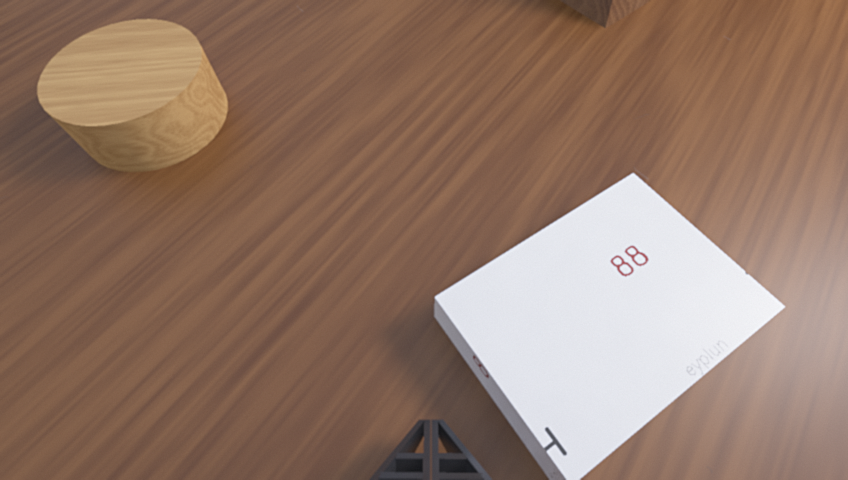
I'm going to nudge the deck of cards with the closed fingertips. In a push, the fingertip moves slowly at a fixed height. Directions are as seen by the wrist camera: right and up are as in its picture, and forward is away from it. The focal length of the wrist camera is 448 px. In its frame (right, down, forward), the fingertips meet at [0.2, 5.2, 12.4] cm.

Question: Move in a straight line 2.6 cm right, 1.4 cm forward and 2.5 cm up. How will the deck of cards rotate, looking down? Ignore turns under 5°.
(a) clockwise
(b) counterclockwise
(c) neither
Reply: a

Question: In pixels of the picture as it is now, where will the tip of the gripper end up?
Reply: [513, 326]

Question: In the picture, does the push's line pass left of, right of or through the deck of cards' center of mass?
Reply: Left of it
